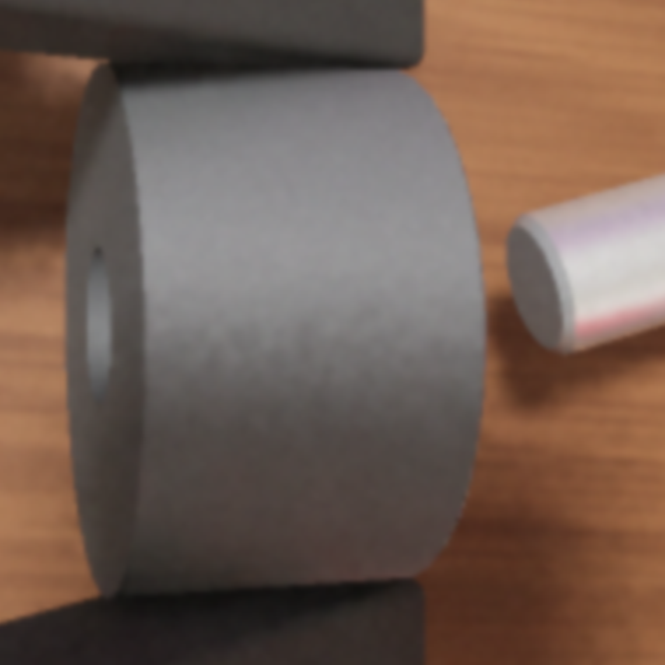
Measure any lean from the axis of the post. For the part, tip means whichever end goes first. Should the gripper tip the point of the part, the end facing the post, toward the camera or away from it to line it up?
Toward the camera
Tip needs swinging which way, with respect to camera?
Toward the camera.
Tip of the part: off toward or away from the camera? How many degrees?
Away, 5°
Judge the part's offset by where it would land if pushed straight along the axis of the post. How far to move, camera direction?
3.7 mm toward the camera.
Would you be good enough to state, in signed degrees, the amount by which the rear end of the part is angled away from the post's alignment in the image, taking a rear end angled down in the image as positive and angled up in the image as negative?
-14°
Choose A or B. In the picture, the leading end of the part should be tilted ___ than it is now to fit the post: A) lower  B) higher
B
